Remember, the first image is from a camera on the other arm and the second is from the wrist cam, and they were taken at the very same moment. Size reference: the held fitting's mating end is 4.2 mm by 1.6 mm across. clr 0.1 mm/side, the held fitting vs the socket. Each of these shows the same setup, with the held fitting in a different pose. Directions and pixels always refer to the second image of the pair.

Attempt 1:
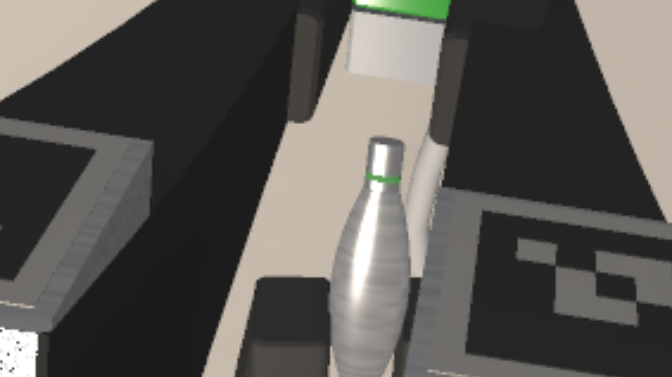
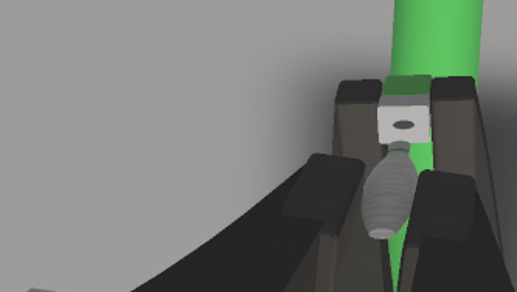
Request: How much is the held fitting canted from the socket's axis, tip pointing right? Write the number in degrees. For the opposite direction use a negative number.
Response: 0

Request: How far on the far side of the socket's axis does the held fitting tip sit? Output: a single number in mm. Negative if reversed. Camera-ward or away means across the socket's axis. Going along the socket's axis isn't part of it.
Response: 0.0

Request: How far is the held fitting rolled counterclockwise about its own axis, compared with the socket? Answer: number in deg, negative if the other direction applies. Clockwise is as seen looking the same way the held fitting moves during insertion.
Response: 0

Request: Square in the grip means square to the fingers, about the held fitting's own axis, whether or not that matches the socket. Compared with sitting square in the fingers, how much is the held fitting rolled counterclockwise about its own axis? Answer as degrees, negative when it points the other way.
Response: 10
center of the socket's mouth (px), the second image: (403, 124)

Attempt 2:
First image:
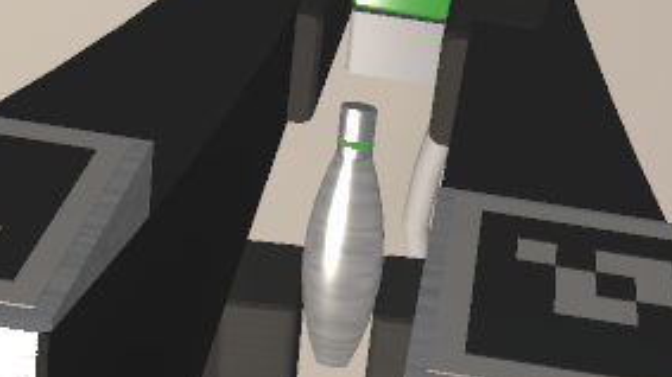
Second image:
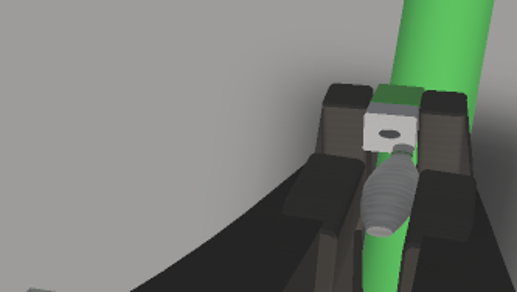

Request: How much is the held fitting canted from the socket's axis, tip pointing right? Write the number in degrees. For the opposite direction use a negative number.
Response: 0

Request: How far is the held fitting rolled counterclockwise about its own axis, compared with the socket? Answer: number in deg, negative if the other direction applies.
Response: 0

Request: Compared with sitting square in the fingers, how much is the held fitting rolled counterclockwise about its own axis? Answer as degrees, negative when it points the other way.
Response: 3
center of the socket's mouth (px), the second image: (389, 133)

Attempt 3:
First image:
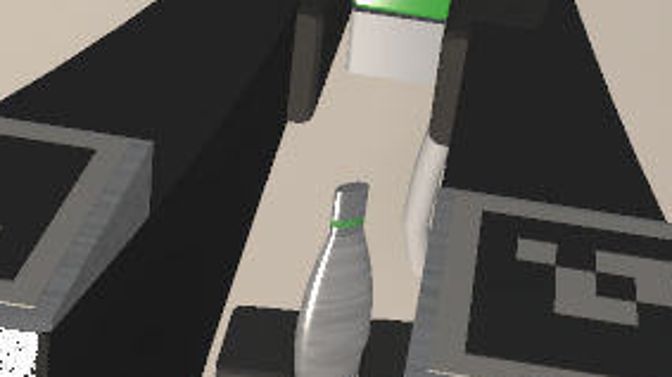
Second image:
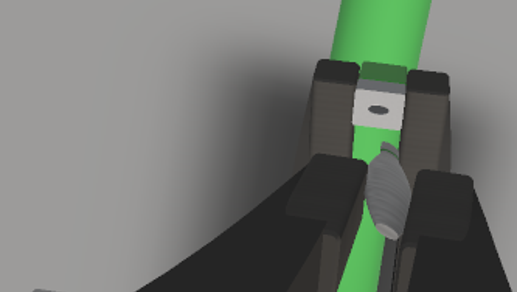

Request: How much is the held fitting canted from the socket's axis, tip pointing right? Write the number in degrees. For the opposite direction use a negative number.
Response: -1

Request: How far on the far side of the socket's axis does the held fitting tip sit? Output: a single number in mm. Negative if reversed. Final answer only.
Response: 1.7

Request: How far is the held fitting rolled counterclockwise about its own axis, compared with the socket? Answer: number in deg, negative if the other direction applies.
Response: -28

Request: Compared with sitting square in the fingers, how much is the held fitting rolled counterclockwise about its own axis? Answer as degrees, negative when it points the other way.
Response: -28
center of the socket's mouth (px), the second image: (378, 109)

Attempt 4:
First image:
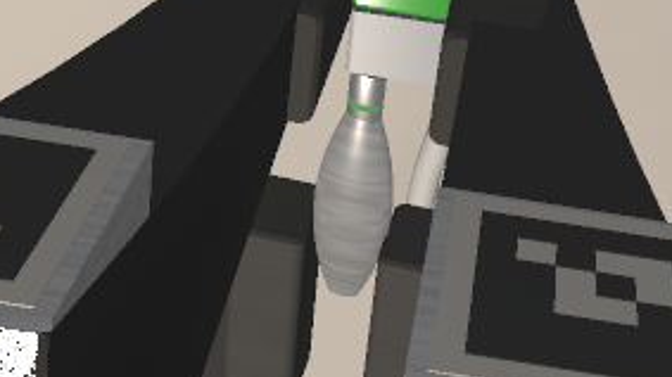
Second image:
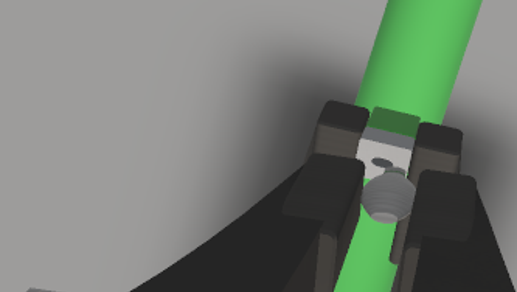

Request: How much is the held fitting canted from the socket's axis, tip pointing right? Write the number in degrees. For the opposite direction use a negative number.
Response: 0

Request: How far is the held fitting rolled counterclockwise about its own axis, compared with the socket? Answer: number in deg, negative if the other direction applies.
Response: 5

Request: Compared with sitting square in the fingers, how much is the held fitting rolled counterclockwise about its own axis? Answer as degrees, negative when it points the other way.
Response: 0
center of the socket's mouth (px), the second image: (382, 162)

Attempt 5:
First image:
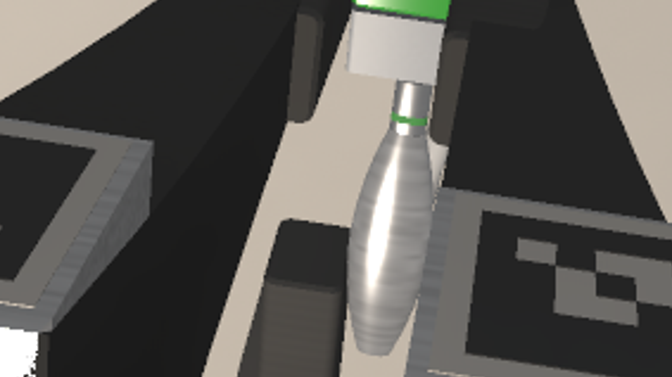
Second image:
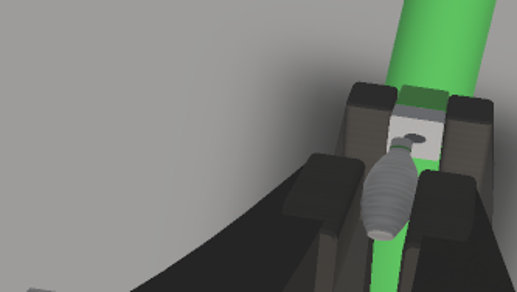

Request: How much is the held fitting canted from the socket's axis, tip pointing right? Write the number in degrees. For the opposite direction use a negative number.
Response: -1

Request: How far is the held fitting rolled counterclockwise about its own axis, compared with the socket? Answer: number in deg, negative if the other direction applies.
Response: 0

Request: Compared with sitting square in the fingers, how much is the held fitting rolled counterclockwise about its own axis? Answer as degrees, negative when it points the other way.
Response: 0
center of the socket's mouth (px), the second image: (414, 138)
